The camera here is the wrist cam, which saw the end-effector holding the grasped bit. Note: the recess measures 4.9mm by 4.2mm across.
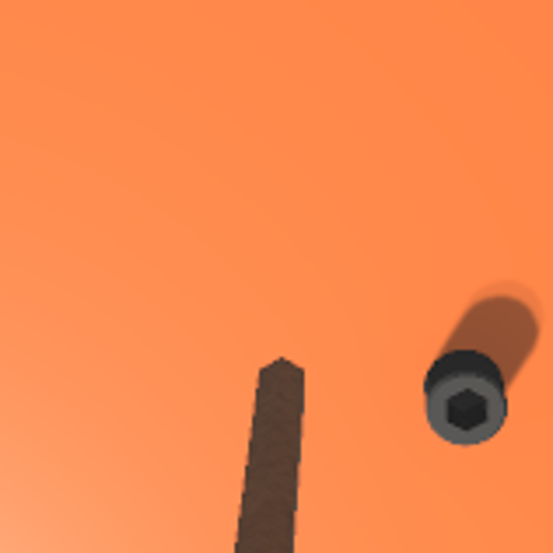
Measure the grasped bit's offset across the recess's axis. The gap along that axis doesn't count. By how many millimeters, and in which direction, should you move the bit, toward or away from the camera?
17.9 mm away from the camera

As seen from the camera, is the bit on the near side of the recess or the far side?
near

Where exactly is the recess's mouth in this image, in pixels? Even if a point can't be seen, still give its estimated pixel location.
(466, 410)

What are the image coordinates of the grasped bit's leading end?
(282, 380)

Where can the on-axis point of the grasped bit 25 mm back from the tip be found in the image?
(266, 527)

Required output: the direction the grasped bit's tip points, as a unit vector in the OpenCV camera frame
[0.02, -0.37, 0.93]

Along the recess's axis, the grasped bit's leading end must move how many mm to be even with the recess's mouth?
32.4 mm

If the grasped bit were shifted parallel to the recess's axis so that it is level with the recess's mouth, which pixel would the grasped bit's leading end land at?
(295, 248)

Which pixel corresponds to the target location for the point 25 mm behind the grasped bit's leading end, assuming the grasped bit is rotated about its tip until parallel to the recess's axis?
(266, 527)
